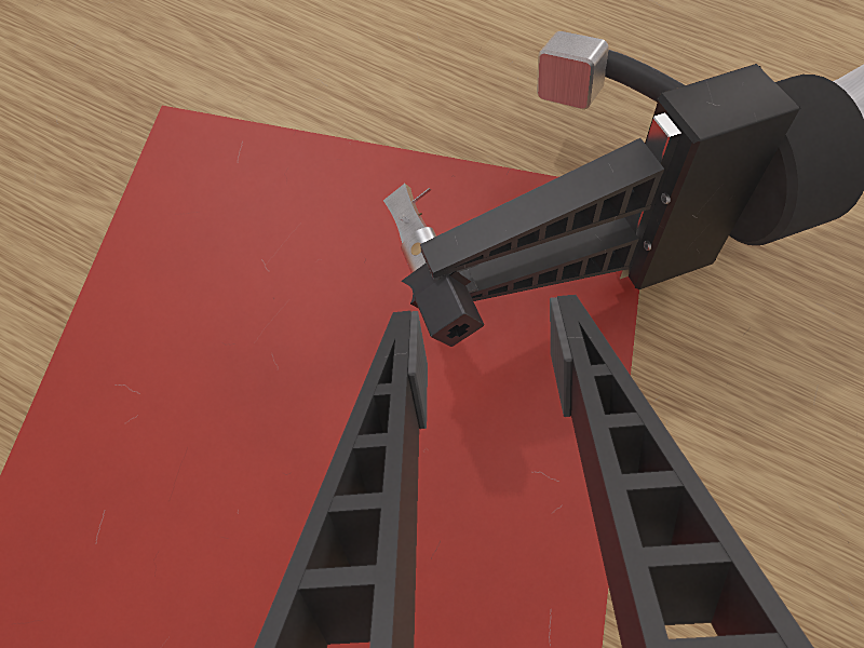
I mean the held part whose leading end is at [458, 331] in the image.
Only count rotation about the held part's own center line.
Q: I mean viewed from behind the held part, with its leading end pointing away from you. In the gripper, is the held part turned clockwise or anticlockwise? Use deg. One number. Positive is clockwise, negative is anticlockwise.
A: 30
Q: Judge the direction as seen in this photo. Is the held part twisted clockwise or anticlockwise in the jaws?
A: anticlockwise
